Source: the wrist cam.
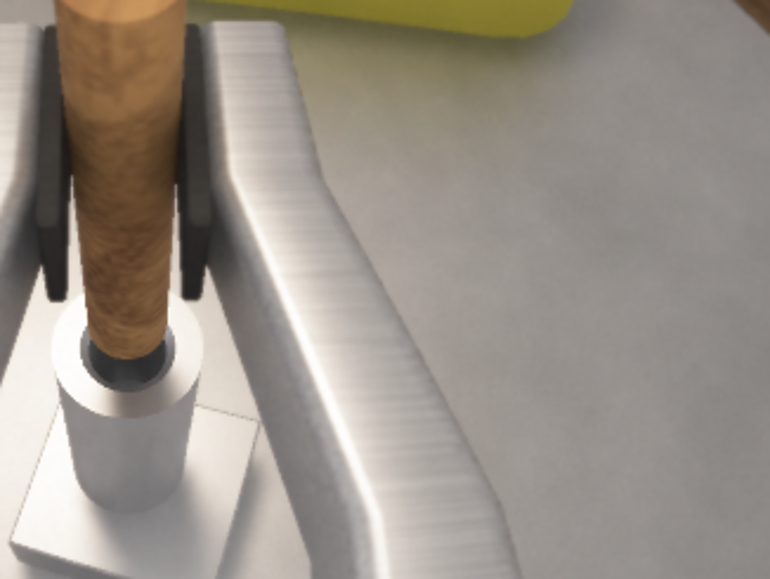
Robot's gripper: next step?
It's lined up and straight, so push it straight in.
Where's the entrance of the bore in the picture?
(127, 347)
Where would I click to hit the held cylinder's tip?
(127, 322)
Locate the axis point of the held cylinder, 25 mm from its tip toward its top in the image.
(125, 248)
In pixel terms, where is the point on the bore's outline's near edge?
(127, 383)
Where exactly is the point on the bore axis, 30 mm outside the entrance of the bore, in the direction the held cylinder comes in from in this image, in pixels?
(126, 263)
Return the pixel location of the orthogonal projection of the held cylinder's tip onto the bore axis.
(127, 322)
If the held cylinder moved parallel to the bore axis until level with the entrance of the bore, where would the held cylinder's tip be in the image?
(127, 347)
